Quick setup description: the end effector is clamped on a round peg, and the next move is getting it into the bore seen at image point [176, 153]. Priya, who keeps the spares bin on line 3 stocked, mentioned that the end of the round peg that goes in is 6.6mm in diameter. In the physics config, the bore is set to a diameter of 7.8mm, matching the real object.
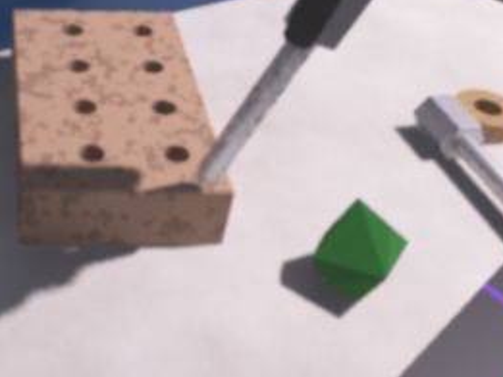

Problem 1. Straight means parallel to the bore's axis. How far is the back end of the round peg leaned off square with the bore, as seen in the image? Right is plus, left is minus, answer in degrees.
19°
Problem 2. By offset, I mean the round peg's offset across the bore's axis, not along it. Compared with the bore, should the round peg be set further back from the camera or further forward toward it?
Further back
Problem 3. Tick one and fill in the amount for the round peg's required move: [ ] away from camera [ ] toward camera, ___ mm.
Away from camera, 12.3 mm
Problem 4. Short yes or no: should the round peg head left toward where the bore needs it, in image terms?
Yes
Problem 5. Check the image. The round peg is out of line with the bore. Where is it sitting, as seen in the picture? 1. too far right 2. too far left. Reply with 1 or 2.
1
